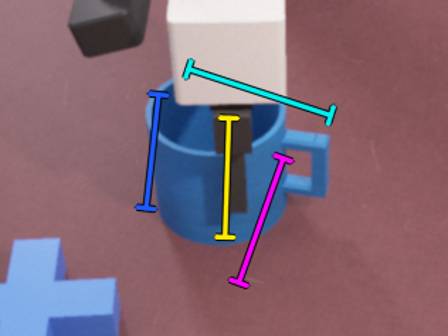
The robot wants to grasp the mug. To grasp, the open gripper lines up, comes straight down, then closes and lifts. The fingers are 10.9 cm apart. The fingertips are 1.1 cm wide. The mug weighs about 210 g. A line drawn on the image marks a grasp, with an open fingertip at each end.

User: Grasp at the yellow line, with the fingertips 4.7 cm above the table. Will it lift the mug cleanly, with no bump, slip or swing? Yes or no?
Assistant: Yes
